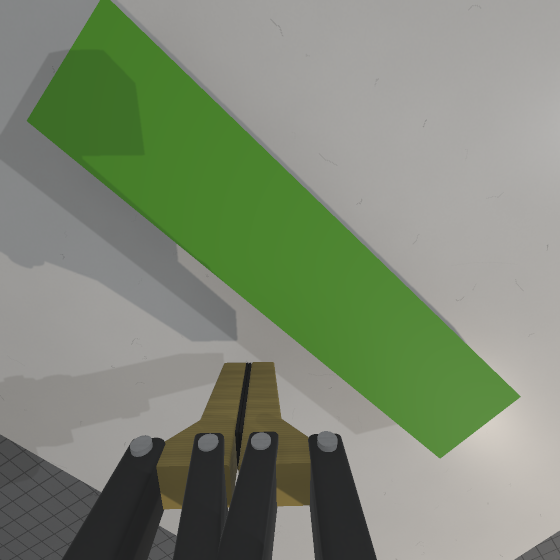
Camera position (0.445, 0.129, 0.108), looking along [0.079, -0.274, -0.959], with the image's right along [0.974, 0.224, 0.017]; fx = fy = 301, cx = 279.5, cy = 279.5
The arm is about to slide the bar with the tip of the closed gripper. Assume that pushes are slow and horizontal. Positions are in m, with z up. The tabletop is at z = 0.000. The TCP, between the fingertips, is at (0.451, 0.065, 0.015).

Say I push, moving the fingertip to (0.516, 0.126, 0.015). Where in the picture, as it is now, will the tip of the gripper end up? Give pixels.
(489, 253)

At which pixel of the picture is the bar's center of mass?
(306, 270)

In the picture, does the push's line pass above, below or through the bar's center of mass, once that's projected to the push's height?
Below it

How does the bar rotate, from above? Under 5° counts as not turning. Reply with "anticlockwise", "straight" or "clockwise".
anticlockwise

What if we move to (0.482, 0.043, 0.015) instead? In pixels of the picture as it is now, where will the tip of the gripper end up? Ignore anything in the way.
(318, 440)

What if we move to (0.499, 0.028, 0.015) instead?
(350, 478)
